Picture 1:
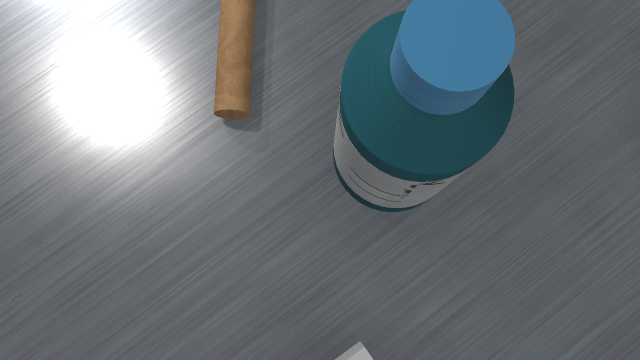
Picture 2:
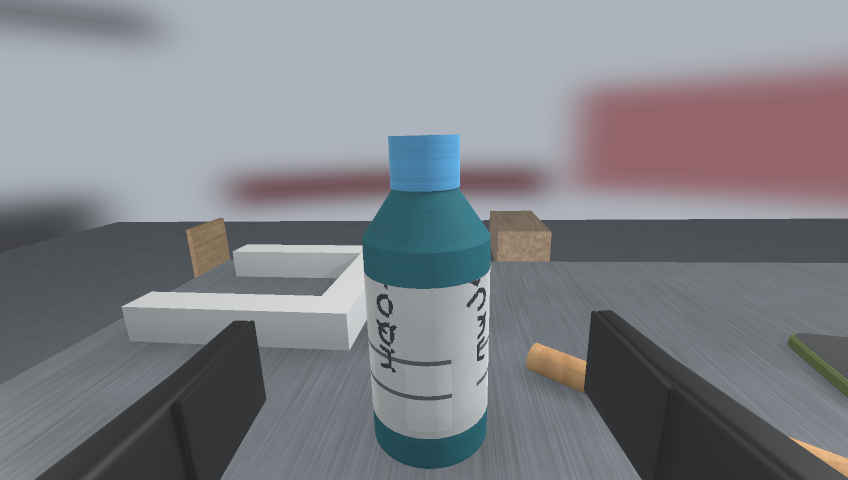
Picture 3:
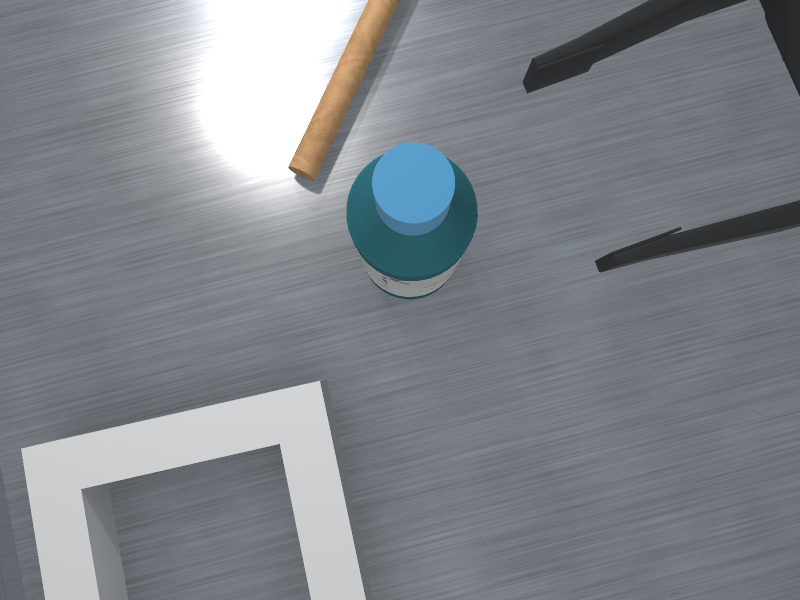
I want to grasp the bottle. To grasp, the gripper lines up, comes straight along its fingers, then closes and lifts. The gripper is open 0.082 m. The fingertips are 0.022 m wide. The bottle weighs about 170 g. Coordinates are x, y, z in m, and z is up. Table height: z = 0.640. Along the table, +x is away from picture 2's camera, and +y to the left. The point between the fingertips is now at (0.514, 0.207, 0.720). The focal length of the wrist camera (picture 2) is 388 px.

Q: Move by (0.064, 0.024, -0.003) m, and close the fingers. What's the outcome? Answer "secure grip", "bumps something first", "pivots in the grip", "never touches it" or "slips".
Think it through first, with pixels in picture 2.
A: Open fingertips: (267, 281) and (466, 276)
Their height above the table: 0.077 m
Way in: a finger hits the bottle at (471, 315).
Answer: bumps something first

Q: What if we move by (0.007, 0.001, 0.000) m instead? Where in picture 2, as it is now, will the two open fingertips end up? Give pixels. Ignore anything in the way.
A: (269, 345) and (573, 336)
